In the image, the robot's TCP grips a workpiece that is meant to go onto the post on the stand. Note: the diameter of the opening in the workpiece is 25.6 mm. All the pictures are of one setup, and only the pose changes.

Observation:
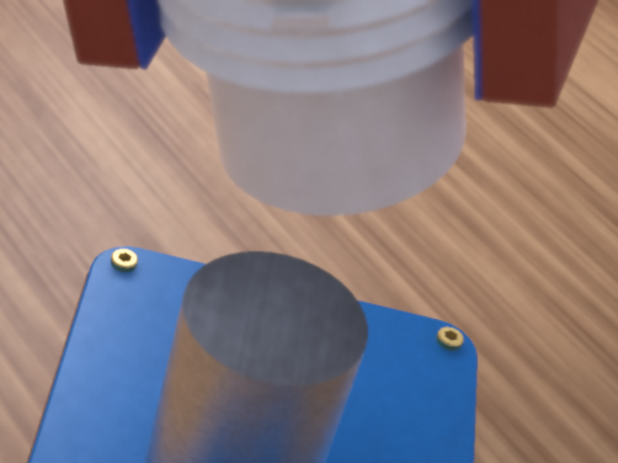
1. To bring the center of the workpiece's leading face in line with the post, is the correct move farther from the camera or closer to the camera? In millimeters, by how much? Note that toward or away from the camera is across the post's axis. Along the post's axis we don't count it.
closer, 2.5 mm
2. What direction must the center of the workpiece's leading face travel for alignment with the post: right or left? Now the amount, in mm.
left, 1.4 mm

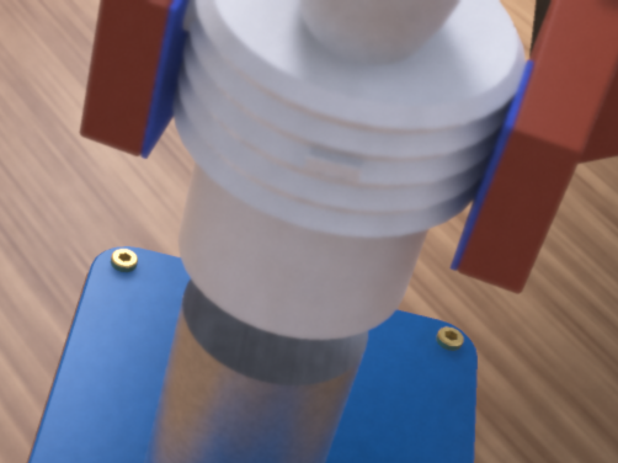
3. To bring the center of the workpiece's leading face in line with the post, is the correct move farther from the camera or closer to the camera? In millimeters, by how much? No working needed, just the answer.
0.0 mm
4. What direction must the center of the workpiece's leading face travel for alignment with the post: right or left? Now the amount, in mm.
0.0 mm

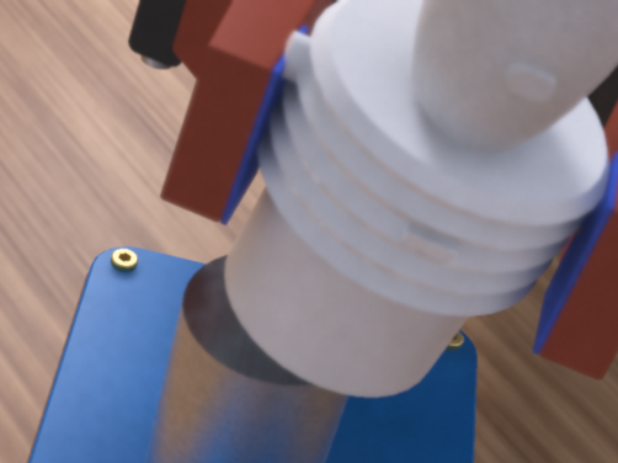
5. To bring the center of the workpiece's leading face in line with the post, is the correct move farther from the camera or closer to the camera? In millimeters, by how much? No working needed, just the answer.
farther, 1.5 mm
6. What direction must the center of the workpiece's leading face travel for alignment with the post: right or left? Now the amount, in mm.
left, 6.4 mm

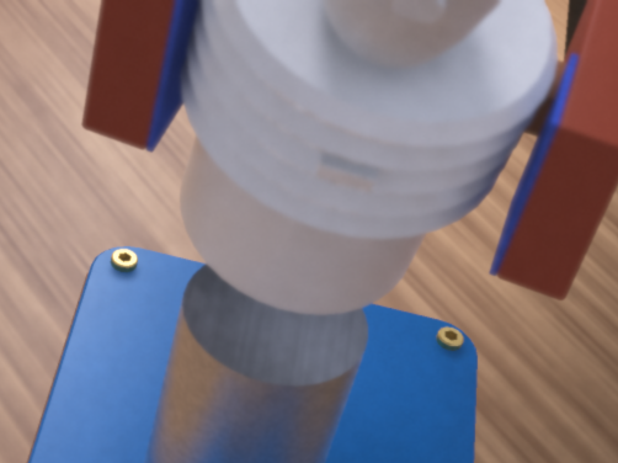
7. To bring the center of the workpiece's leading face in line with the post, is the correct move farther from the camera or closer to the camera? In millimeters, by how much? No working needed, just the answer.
farther, 2.1 mm
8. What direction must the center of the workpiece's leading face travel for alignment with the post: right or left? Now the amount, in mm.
right, 0.9 mm

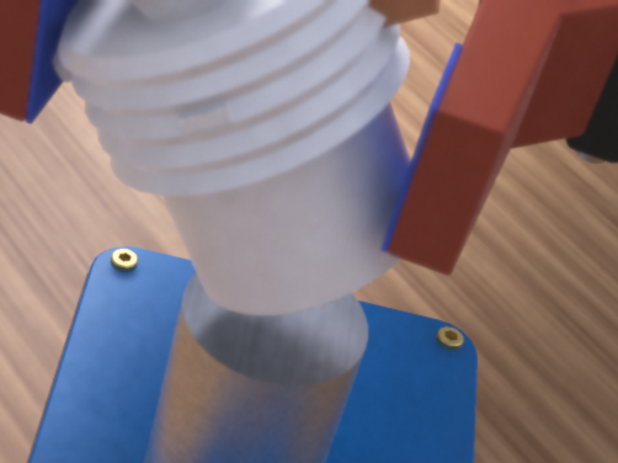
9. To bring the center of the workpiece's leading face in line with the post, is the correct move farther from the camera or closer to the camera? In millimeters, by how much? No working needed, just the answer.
farther, 0.3 mm
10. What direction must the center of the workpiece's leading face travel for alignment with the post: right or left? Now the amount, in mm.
left, 1.8 mm
